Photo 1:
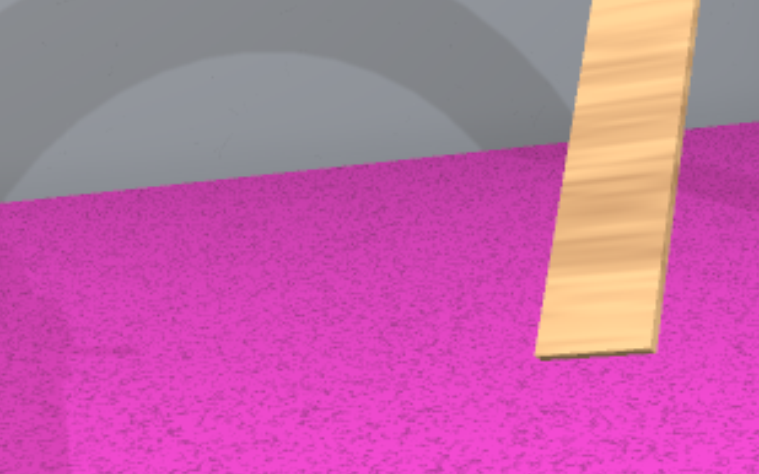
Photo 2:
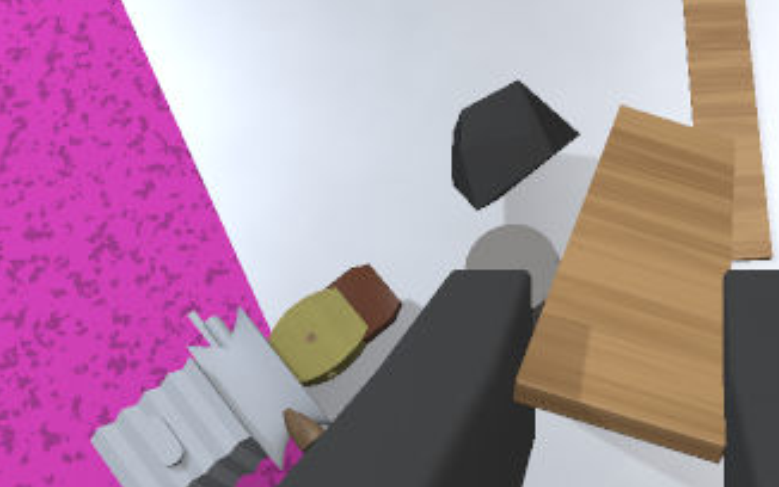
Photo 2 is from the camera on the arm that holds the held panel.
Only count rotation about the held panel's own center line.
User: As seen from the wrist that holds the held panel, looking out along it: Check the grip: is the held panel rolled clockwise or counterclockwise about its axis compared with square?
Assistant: clockwise
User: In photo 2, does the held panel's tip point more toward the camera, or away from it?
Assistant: away
